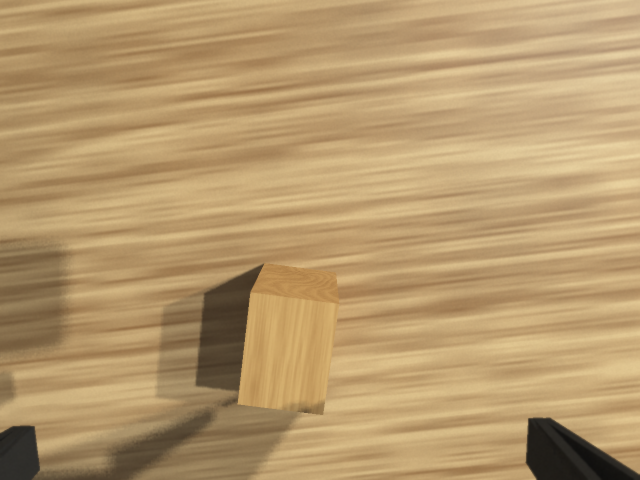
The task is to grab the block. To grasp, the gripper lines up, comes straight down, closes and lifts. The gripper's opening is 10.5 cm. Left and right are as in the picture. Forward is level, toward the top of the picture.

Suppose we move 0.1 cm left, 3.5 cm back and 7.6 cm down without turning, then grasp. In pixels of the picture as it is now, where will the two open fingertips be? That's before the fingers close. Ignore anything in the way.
(153, 417) and (437, 412)

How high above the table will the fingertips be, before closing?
1.9 cm

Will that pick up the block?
No.
